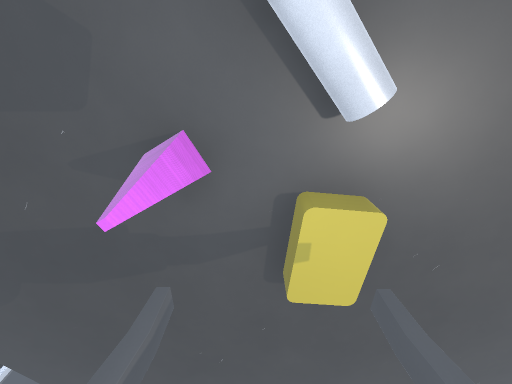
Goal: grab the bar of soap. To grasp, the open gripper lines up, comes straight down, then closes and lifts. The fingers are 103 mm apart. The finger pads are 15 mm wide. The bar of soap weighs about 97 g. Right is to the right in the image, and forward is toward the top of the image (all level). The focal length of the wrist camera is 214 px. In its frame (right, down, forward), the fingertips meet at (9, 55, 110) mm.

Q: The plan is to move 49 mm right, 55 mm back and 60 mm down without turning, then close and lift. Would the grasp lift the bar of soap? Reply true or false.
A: true

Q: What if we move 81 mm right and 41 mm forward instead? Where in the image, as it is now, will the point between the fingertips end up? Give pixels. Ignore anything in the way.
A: (462, 230)

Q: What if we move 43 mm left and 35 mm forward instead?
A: (178, 241)
